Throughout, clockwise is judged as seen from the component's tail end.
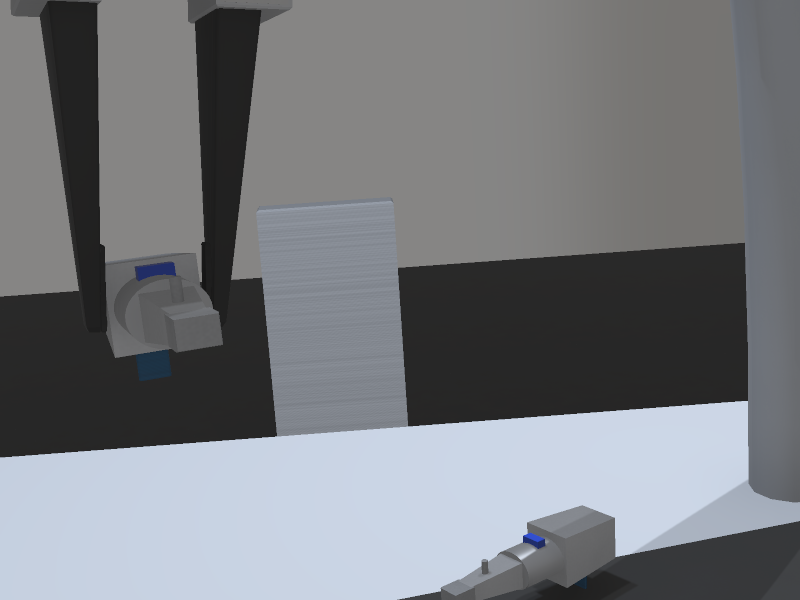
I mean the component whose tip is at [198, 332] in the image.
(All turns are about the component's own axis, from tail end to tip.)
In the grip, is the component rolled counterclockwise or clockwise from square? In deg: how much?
clockwise, 6.6 degrees
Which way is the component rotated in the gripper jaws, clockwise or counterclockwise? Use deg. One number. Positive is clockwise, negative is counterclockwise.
+6.6
